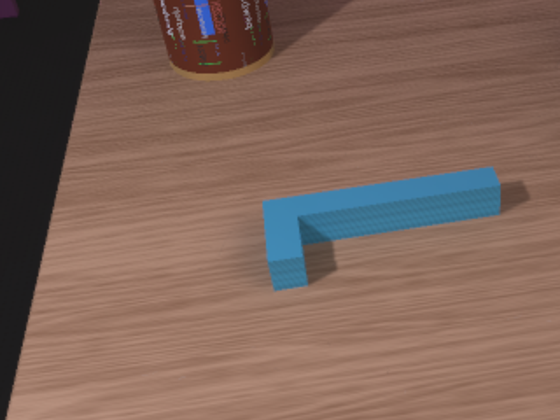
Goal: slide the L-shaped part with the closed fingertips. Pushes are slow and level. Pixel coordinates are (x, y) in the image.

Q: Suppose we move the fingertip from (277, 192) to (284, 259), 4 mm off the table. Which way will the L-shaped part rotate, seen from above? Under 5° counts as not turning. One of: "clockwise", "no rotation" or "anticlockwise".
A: anticlockwise

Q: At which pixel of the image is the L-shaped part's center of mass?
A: (363, 216)
